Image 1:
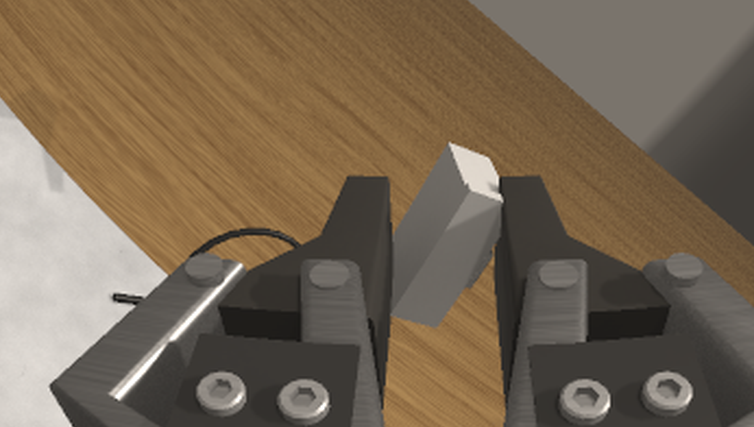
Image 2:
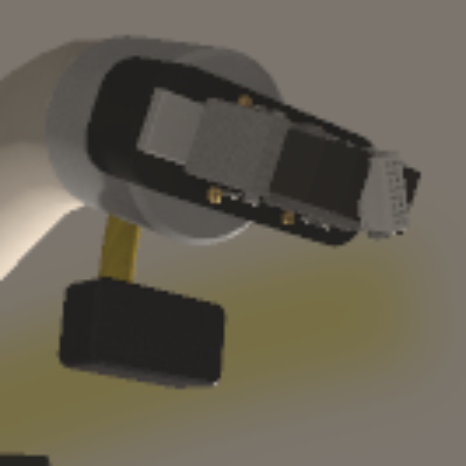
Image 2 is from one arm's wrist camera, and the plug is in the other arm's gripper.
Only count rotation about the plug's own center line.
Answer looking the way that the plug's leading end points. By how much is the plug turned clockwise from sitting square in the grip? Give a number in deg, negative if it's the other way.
29
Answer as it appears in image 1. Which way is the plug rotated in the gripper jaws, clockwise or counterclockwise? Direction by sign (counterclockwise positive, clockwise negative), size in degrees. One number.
-29
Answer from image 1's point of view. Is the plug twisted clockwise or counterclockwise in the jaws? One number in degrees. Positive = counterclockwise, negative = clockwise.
-29
